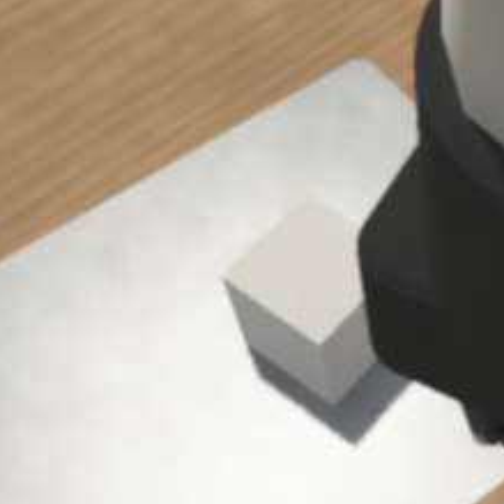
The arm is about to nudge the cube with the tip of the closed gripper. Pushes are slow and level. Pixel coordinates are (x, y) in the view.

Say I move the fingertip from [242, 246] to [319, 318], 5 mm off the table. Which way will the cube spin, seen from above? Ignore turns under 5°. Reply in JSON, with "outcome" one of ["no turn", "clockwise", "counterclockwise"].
{"outcome": "no turn"}
